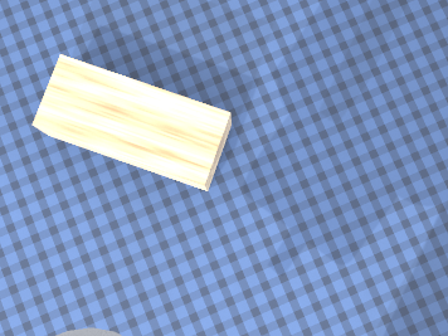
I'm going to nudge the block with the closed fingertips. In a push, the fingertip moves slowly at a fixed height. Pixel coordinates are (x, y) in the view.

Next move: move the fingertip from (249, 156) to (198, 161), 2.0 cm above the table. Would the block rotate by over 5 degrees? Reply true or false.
true
